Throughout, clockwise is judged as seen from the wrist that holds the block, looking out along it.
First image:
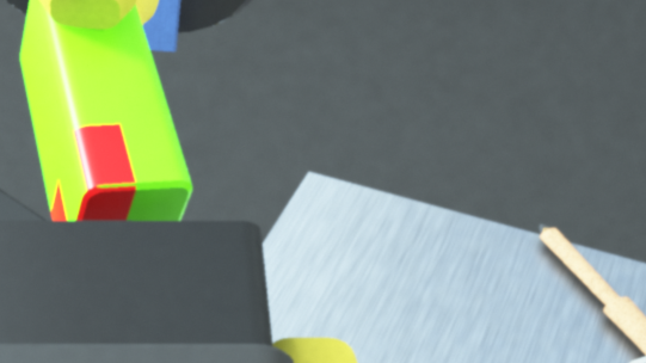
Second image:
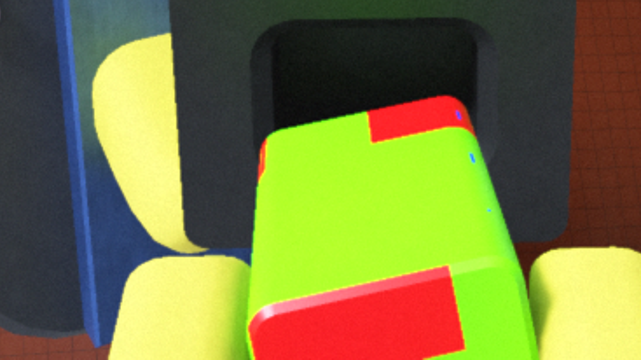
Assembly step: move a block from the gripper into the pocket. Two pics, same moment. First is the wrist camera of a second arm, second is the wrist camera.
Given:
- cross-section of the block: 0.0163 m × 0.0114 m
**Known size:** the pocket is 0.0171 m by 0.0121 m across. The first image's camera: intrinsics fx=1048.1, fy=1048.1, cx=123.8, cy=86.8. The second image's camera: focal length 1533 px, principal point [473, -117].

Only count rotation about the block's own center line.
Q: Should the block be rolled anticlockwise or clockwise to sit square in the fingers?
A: Clockwise
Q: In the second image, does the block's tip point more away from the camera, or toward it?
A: Away
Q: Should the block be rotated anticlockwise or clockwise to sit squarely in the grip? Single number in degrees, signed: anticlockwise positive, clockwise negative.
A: -11
